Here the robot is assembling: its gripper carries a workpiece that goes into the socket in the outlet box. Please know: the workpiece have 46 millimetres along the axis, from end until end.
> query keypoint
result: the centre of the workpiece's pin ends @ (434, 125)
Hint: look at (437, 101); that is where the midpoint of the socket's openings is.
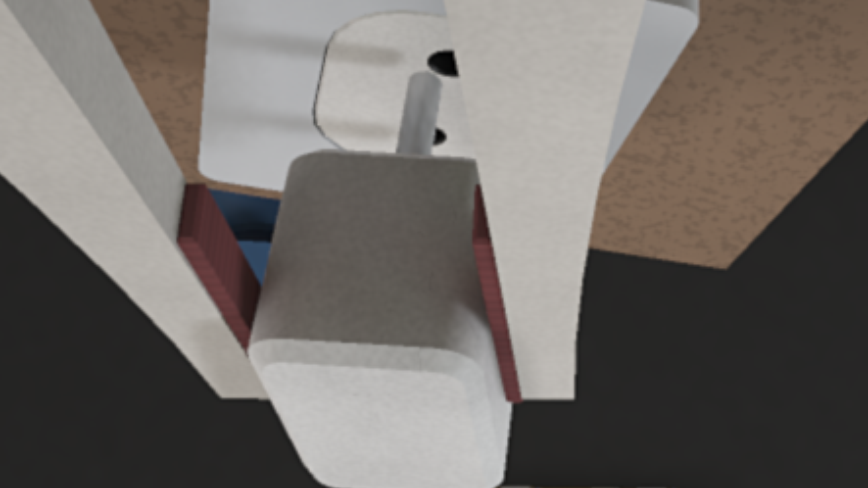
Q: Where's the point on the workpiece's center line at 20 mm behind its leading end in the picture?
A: (414, 252)
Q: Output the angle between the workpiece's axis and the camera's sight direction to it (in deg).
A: 54 degrees
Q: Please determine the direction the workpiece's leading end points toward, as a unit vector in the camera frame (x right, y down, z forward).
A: [0.06, -0.89, 0.46]
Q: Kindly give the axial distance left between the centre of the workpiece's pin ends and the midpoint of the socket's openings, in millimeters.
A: 3.8 mm
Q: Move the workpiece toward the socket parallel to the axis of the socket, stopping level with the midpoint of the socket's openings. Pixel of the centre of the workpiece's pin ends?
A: (436, 100)
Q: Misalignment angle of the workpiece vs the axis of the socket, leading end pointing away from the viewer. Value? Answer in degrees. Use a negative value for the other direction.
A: 6
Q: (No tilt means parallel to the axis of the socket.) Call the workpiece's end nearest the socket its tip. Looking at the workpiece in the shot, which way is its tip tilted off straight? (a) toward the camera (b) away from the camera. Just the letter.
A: b
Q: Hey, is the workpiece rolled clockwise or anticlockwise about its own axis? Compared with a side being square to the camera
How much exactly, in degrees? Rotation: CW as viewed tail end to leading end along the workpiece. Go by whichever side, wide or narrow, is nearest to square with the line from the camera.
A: Anticlockwise, 12 degrees
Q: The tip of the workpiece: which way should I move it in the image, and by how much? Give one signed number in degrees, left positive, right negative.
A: 4°
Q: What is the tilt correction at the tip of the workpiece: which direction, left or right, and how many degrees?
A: Left, 4°
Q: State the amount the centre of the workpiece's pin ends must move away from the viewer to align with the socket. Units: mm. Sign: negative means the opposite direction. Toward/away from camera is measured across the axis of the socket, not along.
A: 0.1
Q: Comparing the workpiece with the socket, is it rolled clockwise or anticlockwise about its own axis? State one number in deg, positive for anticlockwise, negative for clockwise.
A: 18
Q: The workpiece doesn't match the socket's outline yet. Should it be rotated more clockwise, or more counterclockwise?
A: It should be rotated more clockwise.
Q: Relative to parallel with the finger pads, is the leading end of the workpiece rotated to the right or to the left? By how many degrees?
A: Right, 4 degrees
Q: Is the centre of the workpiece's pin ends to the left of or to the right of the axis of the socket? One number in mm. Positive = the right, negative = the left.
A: -0.1
